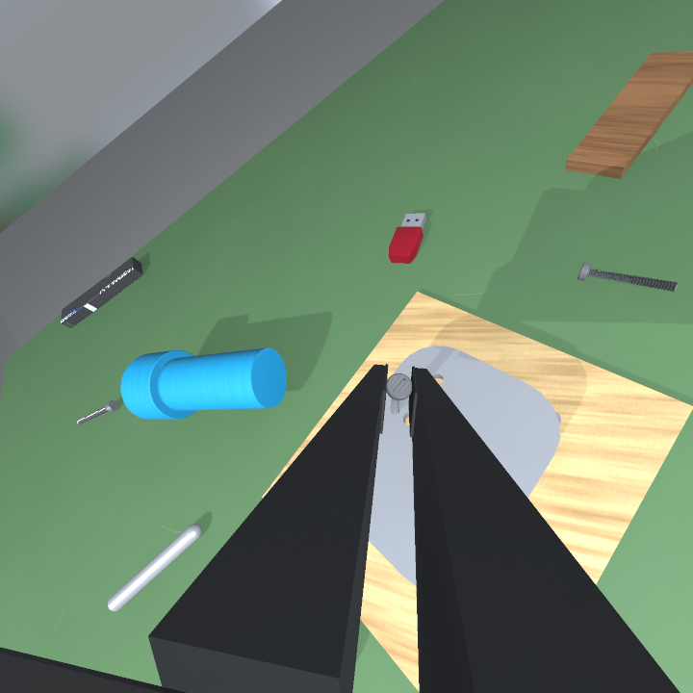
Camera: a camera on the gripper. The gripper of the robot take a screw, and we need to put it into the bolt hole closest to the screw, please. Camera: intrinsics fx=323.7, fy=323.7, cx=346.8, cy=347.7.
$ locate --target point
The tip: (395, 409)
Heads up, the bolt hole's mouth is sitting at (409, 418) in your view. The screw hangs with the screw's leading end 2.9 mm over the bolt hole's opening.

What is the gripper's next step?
Tilt the screw's upper end 15.9 deg left and 5.2 deg up in the image, pivoting on its tip. Move the screw 4.5 mm right and 3.4 mm down in the image. Then slide it straight in.
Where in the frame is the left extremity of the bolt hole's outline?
(403, 419)
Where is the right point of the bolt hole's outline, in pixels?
(415, 418)
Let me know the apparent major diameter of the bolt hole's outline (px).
13 px
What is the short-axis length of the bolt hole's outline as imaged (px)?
12 px
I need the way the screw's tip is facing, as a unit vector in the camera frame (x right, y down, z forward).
[0.10, 0.39, 0.92]
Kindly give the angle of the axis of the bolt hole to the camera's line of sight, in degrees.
18.8 deg
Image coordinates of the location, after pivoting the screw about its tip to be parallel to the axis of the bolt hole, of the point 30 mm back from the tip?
(370, 381)
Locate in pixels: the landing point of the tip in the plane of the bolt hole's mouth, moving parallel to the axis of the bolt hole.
(397, 411)
